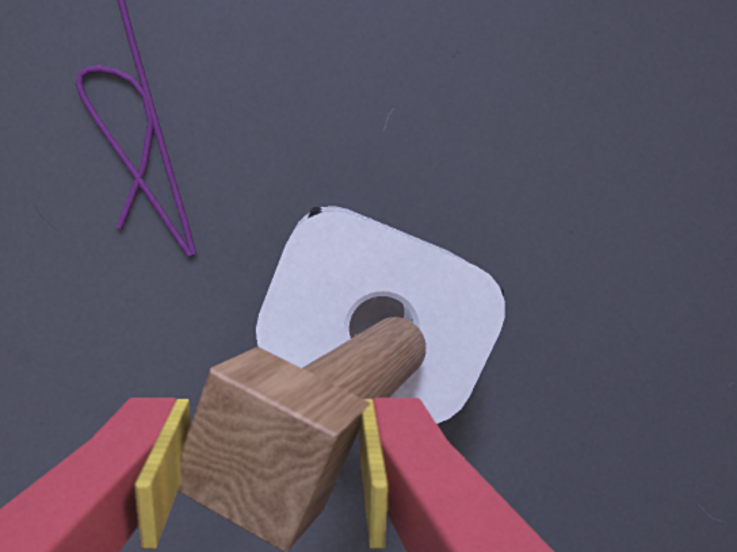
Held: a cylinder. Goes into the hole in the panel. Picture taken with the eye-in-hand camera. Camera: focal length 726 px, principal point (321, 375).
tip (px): (396, 347)
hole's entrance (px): (381, 328)
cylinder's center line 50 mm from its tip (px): (343, 388)
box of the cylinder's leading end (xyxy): [366, 317, 426, 377]
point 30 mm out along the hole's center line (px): (391, 351)
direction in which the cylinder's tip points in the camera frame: [0.34, -0.22, 0.91]
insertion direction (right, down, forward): [0.00, -0.26, 0.97]

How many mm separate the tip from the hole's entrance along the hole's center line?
Can't tell exactly from nearly end-on: about 0 to 16 mm. A side view would help.

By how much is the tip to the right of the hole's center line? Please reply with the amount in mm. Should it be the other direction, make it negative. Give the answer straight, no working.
4

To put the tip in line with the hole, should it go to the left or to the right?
left

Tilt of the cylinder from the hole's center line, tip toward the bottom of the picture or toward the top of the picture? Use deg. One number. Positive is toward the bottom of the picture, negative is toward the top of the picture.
1.1

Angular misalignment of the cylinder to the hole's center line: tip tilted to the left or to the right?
right

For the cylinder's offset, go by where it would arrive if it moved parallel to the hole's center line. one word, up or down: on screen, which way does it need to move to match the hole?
up
